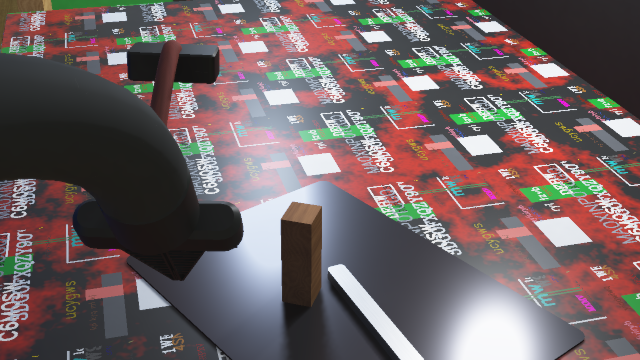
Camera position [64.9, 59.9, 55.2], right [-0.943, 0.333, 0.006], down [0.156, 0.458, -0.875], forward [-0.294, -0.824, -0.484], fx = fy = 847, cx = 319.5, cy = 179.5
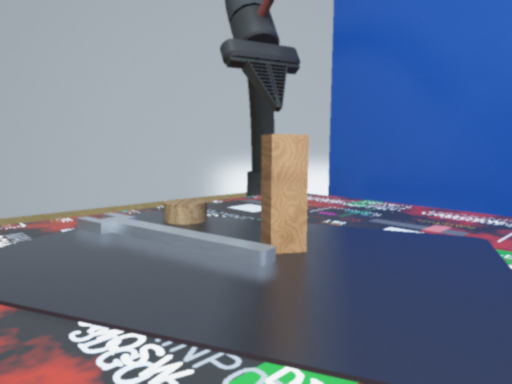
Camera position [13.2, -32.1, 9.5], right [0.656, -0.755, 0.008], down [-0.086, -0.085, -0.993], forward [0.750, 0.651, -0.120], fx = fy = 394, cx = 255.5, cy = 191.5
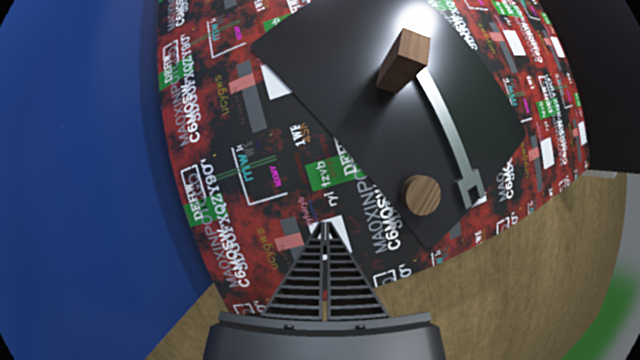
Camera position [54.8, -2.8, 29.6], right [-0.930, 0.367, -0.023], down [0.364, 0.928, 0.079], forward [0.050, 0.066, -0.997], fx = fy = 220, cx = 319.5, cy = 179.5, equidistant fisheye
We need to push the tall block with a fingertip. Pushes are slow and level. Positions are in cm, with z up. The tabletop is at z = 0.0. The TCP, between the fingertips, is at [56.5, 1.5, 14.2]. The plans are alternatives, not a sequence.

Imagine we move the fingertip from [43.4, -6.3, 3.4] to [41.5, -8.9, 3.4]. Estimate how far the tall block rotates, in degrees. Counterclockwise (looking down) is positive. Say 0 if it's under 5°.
15

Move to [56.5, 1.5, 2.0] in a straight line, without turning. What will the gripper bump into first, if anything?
Nothing

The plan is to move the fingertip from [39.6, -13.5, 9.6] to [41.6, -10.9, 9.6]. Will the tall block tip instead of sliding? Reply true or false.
true

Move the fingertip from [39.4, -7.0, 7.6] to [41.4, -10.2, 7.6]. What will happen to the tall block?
It starts to tip over.
